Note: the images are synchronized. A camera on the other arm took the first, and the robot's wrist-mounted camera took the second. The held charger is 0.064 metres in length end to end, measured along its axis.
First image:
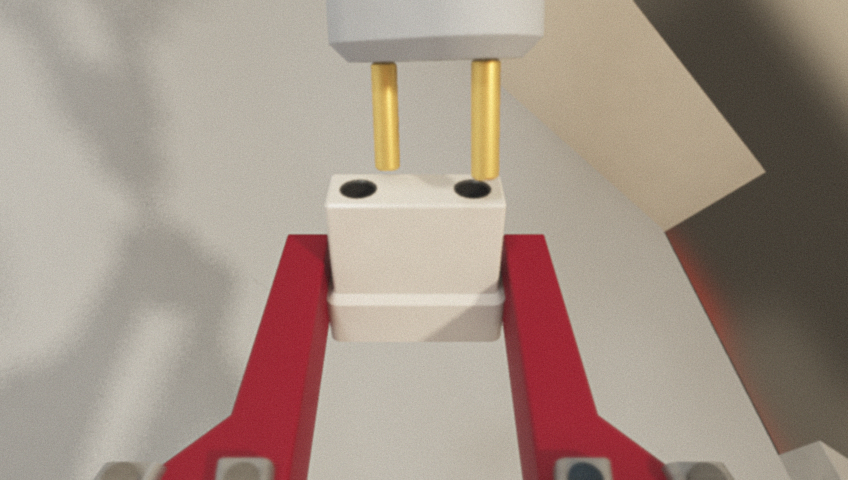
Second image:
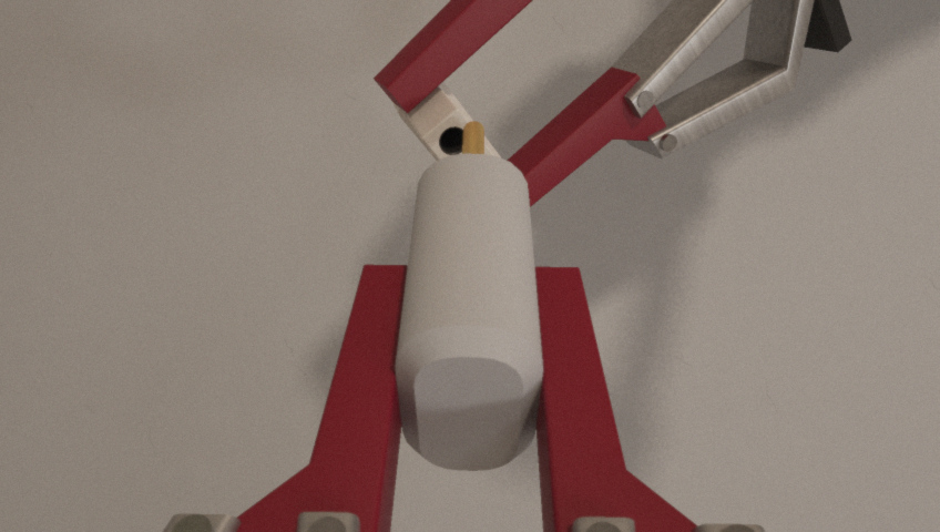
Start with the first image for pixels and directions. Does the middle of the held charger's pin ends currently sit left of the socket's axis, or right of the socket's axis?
Right
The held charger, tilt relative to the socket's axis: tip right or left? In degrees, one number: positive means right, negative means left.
1
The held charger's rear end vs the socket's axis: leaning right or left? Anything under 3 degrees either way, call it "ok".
ok
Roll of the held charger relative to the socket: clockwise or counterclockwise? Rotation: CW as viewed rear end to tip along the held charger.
Clockwise
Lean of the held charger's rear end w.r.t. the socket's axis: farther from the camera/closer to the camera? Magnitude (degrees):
Farther, 20 degrees
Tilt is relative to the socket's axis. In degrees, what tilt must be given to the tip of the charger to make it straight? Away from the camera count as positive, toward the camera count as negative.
+20°
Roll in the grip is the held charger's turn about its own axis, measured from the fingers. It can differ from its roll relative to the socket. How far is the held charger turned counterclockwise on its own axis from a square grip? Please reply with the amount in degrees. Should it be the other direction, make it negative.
0
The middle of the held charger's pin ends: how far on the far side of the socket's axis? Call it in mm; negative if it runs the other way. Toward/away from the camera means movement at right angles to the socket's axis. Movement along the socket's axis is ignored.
0.1
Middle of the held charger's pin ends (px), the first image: (433, 173)
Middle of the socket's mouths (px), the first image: (415, 188)
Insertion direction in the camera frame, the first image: [0.00, 0.80, 0.59]
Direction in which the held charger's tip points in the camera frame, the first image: [0.02, 0.96, 0.27]
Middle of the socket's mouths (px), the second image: (478, 172)
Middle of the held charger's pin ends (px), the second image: (473, 167)
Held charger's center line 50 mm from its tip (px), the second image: (470, 345)
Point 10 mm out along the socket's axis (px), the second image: (491, 189)
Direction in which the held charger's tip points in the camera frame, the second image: [0.02, -0.68, 0.73]
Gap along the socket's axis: 2.8 mm
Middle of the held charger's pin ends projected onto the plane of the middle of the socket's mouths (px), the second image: (470, 163)
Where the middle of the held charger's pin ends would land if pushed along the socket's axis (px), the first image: (433, 188)
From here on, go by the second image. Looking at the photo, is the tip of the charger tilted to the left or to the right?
To the right.
